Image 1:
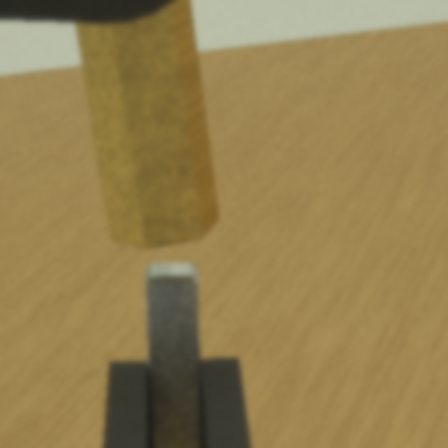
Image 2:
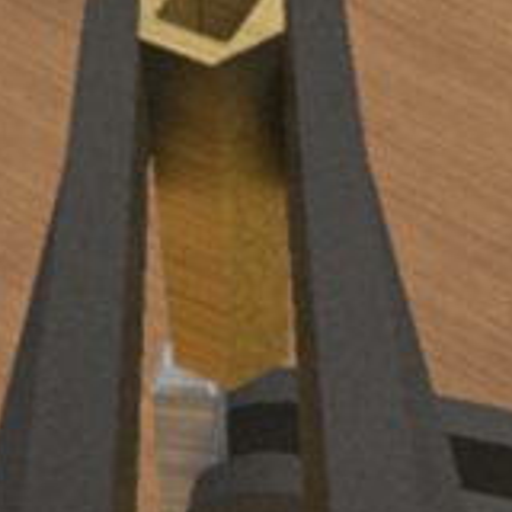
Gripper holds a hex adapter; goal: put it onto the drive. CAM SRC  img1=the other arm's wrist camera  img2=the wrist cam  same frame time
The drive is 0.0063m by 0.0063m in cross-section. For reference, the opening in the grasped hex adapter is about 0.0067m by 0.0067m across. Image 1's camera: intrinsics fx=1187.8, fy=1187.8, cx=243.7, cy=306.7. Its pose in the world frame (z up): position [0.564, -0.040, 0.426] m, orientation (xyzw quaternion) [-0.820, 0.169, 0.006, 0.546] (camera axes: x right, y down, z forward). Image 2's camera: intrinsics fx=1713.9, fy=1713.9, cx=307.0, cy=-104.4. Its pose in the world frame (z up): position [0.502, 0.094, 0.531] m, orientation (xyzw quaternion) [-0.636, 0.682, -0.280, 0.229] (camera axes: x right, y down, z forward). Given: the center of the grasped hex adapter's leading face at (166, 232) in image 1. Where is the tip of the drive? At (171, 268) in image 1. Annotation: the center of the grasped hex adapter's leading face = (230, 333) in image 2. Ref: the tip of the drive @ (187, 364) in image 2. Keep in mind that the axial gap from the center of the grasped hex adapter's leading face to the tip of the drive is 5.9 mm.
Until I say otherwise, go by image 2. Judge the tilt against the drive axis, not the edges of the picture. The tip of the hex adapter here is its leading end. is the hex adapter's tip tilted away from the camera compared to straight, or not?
yes
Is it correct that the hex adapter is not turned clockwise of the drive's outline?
No
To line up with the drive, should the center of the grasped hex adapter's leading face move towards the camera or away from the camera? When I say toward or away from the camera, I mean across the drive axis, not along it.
away
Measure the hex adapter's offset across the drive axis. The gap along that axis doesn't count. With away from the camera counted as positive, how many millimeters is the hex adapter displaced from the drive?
-1.3 mm
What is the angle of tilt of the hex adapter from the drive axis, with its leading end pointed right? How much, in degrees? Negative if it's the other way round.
1
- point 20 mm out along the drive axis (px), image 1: (166, 101)
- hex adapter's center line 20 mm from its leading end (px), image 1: (140, 56)
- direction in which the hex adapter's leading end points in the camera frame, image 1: [0.12, 0.93, 0.35]
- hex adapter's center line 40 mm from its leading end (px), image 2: (213, 53)
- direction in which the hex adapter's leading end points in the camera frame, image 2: [0.00, 0.74, 0.68]
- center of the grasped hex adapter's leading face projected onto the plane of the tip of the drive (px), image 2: (231, 373)
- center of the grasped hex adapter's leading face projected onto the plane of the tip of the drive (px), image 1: (167, 281)
